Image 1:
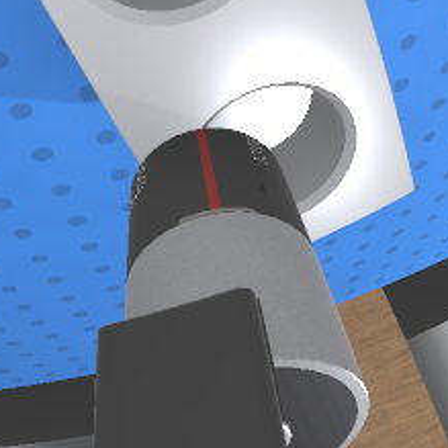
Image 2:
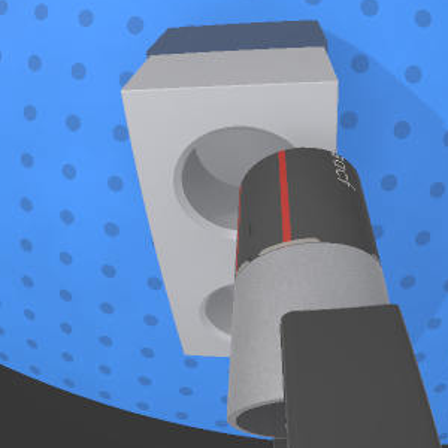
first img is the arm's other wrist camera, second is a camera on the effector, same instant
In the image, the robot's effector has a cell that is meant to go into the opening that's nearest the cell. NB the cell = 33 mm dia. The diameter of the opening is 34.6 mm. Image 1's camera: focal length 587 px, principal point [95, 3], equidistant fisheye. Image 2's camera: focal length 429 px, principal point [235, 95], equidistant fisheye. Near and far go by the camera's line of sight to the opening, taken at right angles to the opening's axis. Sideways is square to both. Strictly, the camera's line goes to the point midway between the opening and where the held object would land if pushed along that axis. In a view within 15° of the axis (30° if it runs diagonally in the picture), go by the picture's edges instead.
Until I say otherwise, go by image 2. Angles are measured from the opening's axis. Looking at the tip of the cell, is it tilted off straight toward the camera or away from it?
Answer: Toward
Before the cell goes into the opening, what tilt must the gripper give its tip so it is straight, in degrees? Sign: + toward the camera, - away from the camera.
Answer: -8.7°
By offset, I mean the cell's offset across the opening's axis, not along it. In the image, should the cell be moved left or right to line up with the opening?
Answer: Left
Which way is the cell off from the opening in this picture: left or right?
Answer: right
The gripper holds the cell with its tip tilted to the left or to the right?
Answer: The tip is tilted to the left.
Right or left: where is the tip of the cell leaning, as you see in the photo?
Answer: left
